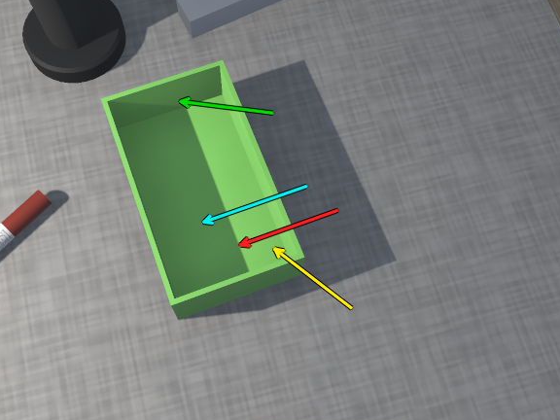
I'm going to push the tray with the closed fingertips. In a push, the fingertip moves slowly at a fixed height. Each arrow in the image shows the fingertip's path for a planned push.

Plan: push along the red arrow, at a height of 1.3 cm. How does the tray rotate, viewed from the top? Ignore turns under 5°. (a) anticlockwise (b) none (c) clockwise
c
